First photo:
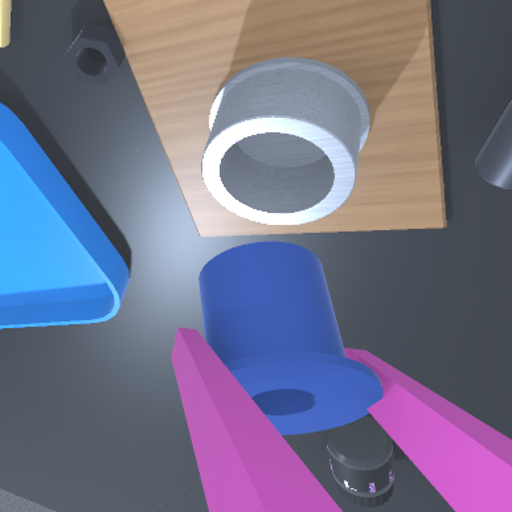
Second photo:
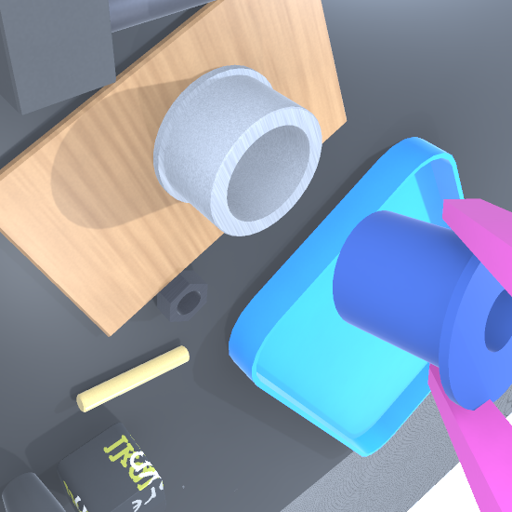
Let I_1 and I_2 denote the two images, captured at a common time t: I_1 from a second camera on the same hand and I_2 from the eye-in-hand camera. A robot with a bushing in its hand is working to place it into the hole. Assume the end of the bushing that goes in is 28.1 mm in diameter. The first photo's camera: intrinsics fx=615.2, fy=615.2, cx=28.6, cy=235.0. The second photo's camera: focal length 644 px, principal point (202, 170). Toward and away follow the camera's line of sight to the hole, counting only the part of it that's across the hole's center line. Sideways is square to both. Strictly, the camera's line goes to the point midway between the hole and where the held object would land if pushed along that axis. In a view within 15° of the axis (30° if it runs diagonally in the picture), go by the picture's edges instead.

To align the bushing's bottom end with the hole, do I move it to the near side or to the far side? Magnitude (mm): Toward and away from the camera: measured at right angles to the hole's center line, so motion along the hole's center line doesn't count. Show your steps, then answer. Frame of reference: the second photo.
The second photo: leading end at (372, 268), hole at (269, 174)
The first photo: leading end at (258, 276), hole at (274, 175)
Let g be the gap along the axis, d the offset away from the second photo's camera, and s the offset downward in the second photo
s ≈ 3.5 mm
In the second photo it looks 32.4 mm out along the axis: 0.82 g + 0.57 d - 0.01 s = 32.4
In the first photo it looks 1.4 mm across the axis (right is positive): -0.77 d - 0.63 s = 1.4
Solving: g = 42.8 mm, d = -4.7 mm
Answer: far side, 4.7 mm

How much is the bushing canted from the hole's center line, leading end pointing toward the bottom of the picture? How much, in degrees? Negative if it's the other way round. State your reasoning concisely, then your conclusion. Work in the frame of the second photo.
Leading end at (372, 268)
30 mm back along its center line: (494, 315)
If it were straight, that would be at (484, 352)
The difference has a component of 35.4 px toward the top of the picture
At about 4.94 px/mm, that's 35.4 / 4.94 = 7.2 mm
Its back end leans asin(7.2 / 30) = 14° that way, so its leading end points toward the bottom of the picture
Answer: +14

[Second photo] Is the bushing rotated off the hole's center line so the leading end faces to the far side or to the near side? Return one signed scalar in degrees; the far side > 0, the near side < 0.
+12

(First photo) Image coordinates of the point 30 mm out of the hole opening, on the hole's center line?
(257, 252)

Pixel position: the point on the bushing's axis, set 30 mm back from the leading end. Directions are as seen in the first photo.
(280, 394)

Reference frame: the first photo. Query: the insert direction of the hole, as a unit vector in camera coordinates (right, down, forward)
[0.38, -0.72, 0.58]

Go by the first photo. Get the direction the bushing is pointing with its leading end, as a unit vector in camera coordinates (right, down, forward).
[0.07, -0.79, 0.61]

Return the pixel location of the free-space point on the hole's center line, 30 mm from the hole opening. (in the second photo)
(349, 232)

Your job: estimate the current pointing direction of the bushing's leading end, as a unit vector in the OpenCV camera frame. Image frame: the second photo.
[-0.61, -0.20, 0.77]

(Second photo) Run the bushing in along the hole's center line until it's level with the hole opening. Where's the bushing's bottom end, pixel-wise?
(254, 179)

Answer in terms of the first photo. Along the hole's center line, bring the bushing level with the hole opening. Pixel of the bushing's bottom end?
(283, 161)

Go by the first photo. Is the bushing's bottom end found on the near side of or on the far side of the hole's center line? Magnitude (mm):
near side, 5.7 mm

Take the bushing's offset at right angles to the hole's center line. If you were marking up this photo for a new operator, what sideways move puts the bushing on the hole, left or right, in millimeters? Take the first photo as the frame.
Left, 1.5 mm

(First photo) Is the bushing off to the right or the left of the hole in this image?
The right
